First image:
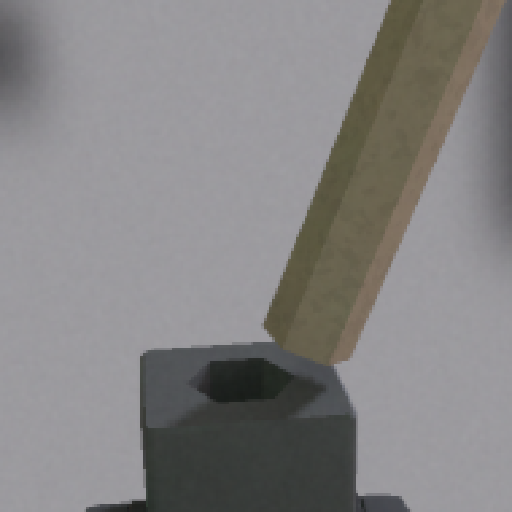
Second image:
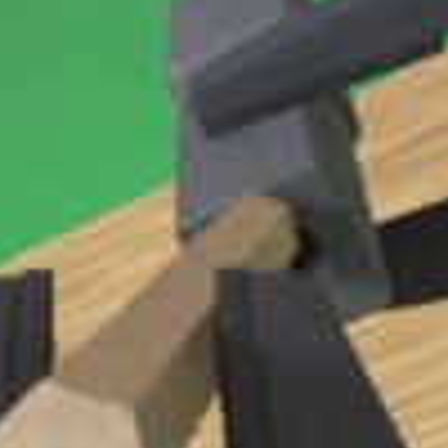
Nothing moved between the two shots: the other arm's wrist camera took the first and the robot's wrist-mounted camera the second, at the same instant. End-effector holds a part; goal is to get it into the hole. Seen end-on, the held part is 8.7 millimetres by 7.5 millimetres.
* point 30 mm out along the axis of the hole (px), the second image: x=307, y=438
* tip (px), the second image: x=256, y=234
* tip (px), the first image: x=306, y=342
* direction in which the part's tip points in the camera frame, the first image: [-0.34, 0.89, 0.30]
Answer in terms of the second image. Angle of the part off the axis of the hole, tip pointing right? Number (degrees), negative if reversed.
+6
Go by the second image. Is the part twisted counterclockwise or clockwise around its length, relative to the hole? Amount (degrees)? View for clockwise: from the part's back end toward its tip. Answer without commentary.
12° clockwise
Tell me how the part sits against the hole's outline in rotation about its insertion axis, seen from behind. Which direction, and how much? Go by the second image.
Clockwise, 12 degrees
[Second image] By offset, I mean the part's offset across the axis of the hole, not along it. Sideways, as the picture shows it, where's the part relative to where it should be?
Too far left
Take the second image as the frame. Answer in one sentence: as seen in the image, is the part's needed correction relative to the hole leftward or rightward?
Its needed correction is rightward.
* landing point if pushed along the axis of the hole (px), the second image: x=254, y=220
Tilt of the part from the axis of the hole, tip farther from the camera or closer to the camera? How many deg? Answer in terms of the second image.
20° farther
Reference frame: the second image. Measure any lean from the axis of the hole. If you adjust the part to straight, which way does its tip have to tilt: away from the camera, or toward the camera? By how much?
Toward the camera, 20 degrees
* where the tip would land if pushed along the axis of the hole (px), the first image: x=306, y=373
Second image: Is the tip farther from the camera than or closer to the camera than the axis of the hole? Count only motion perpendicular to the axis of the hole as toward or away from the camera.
closer
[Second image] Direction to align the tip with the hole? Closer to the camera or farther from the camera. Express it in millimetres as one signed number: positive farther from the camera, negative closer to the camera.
+6
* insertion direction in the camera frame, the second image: [0.01, -0.28, 0.96]
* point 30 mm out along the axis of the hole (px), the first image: x=231, y=42
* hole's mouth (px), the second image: x=284, y=267
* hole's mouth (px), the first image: x=241, y=379
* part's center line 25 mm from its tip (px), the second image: x=226, y=272
